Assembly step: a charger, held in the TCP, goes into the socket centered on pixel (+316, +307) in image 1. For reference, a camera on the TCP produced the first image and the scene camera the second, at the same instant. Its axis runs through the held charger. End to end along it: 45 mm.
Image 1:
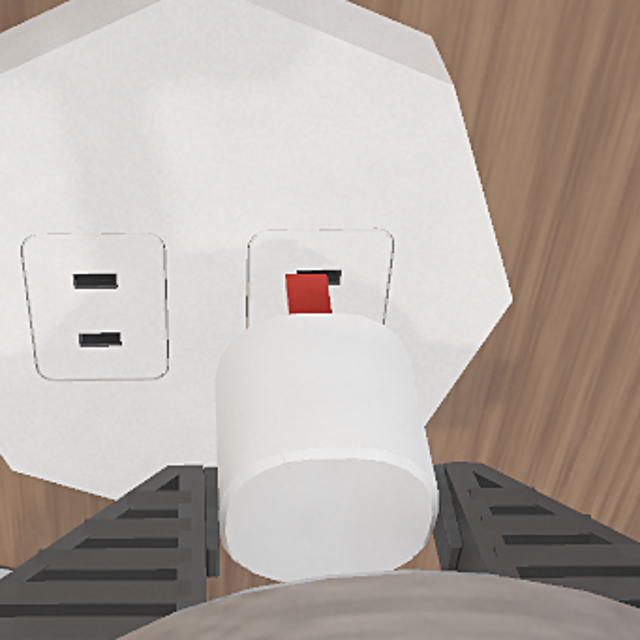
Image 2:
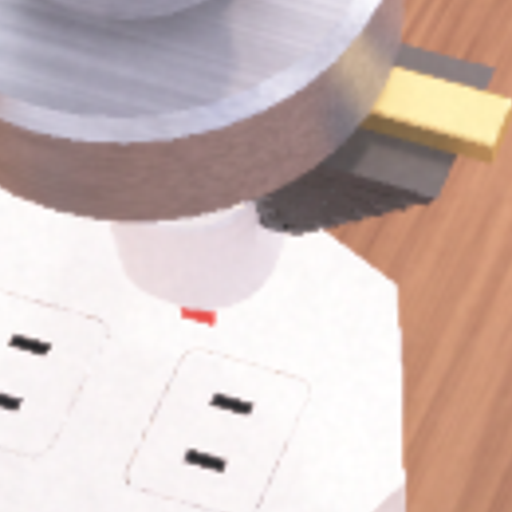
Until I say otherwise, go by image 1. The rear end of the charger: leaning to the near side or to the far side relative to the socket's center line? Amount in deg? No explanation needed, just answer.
Far side, 5°
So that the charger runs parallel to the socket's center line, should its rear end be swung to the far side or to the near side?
Near side
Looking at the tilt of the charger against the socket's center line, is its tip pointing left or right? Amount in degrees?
Right, 1°
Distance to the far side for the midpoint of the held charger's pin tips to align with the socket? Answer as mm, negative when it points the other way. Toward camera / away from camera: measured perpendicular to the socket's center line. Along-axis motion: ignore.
15.5
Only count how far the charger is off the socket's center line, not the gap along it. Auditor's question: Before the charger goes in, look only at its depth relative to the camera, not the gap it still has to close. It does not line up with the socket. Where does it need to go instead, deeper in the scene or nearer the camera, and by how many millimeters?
Deeper in the scene, 15.5 mm
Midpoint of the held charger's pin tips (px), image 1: [302, 309]
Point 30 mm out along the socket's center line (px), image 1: [332, 409]
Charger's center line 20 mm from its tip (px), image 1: [312, 394]
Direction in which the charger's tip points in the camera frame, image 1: [0.02, -0.73, 0.69]
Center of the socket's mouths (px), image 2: [218, 432]
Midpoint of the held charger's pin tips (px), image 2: [213, 290]
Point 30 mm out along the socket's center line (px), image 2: [205, 343]
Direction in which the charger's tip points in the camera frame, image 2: [-0.05, 0.51, 0.86]
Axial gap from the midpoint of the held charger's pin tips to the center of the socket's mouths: 23.3 mm
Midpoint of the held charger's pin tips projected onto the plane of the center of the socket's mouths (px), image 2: [223, 360]
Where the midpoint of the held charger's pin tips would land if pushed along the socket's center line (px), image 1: [292, 236]
